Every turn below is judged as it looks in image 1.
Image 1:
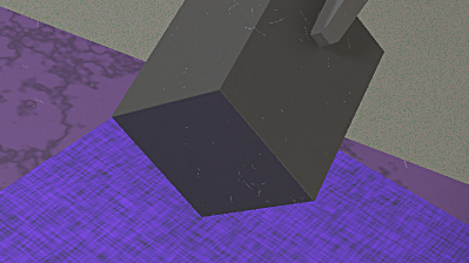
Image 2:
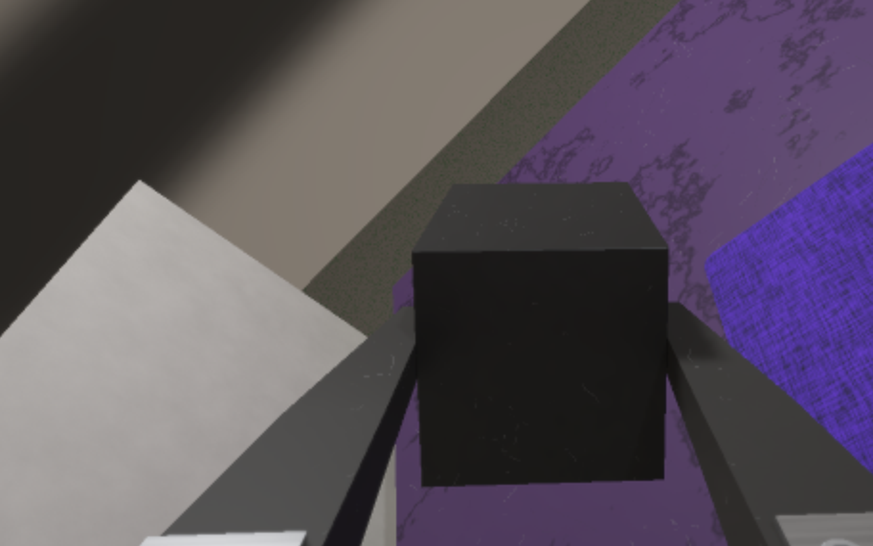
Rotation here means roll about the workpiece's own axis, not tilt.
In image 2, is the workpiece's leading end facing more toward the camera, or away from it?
away
